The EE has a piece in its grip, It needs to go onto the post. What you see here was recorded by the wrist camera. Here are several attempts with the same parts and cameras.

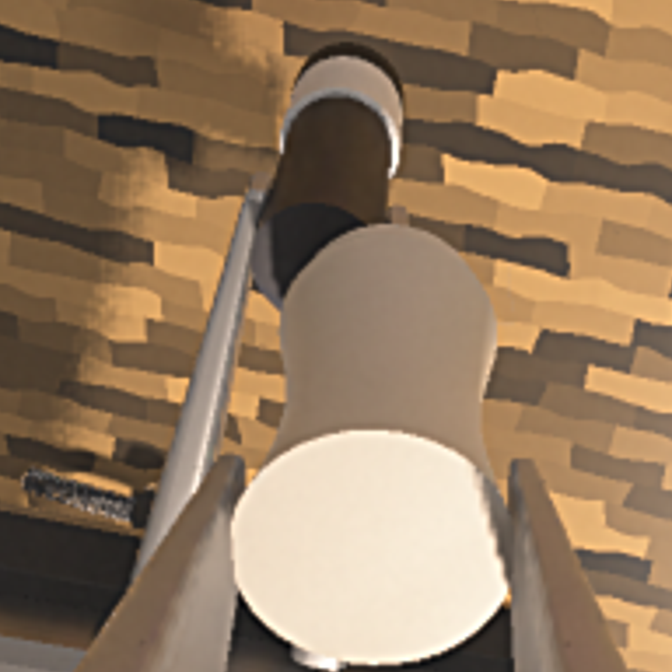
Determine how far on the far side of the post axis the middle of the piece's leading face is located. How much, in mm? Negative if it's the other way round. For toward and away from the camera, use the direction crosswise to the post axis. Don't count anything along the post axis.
5

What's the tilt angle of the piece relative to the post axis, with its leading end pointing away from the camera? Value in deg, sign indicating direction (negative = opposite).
0

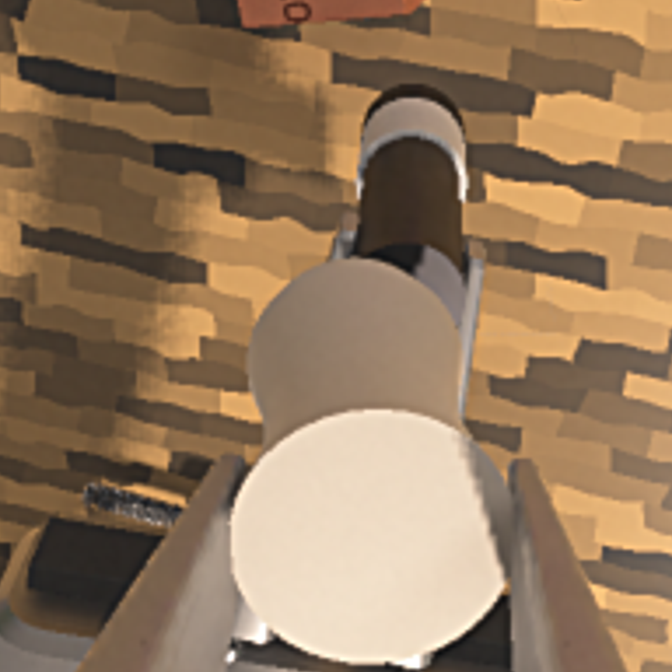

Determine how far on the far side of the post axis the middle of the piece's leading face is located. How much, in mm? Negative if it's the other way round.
2

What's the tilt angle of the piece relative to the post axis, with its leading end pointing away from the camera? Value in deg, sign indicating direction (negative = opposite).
7

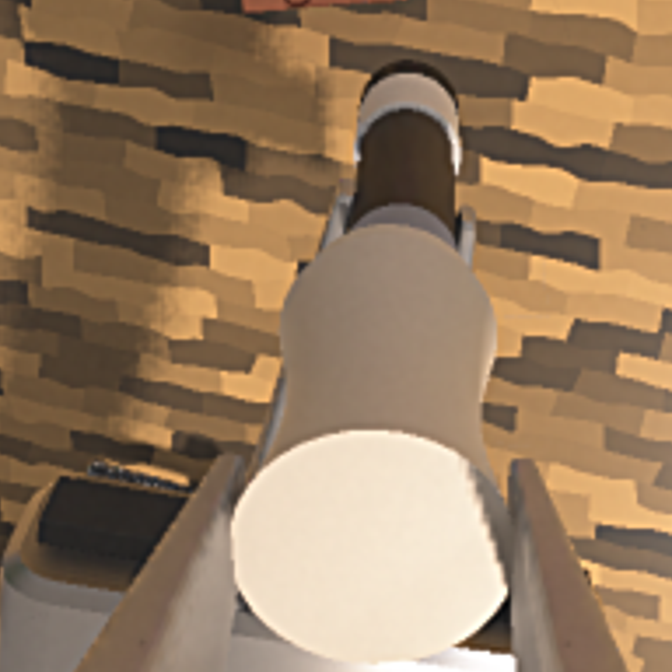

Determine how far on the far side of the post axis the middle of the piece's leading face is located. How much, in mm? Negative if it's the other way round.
-3

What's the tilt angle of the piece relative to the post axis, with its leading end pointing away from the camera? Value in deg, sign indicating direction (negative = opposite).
0

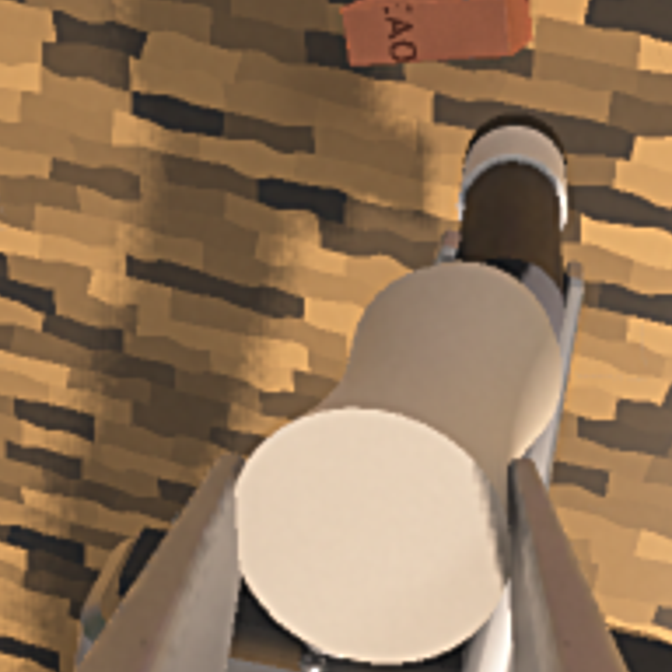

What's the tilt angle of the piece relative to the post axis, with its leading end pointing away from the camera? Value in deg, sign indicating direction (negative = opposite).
4

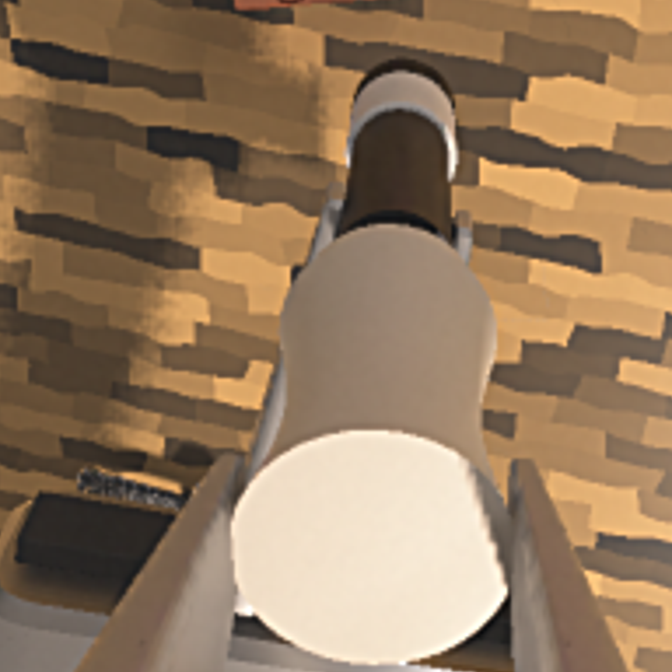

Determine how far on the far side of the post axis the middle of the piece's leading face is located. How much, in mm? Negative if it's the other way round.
0

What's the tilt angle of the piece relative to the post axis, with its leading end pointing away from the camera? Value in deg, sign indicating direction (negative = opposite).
0

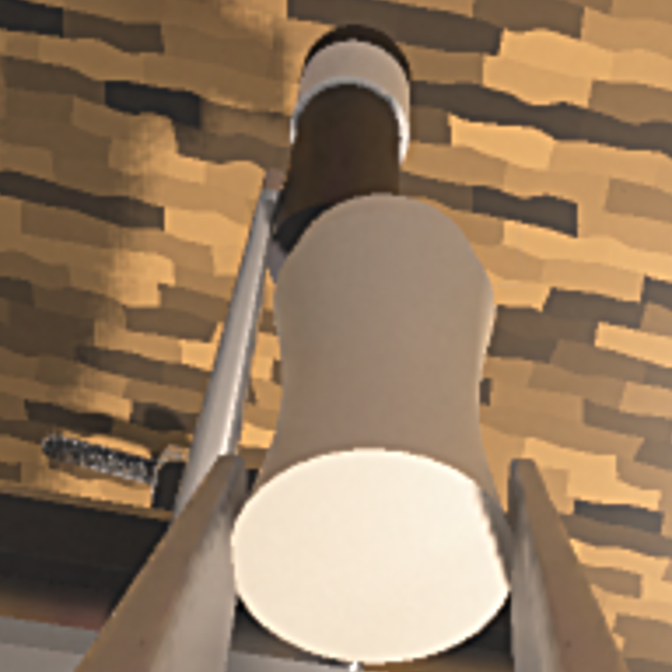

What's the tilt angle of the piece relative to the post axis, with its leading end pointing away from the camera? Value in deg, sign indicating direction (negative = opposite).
-3

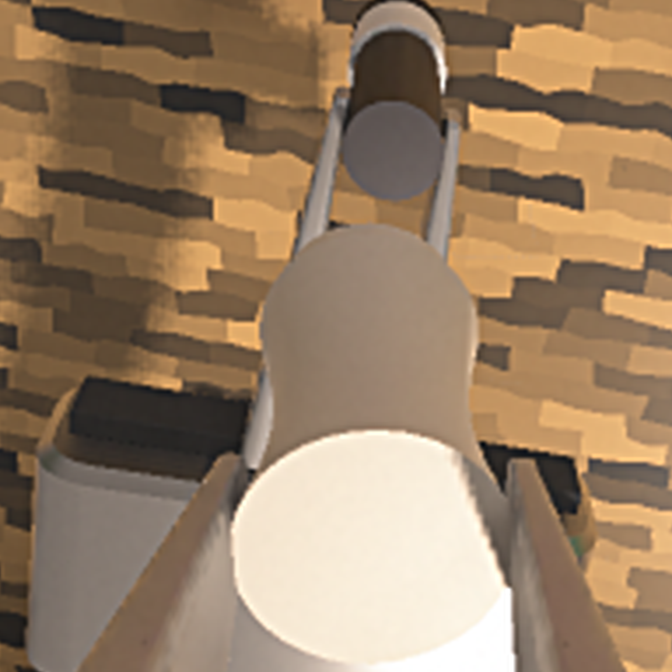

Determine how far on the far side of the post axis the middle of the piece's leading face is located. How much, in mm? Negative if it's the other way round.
4

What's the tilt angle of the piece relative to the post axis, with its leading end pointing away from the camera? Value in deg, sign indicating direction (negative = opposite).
0

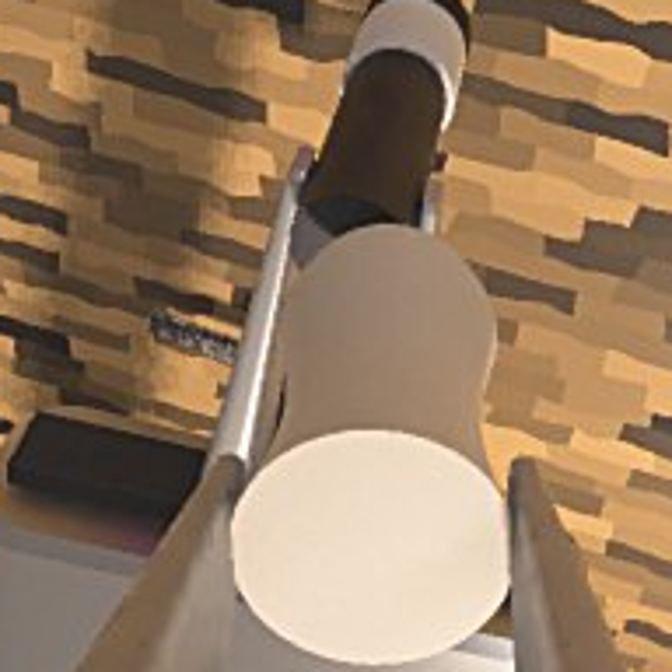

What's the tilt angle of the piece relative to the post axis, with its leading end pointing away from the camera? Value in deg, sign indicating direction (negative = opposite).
11
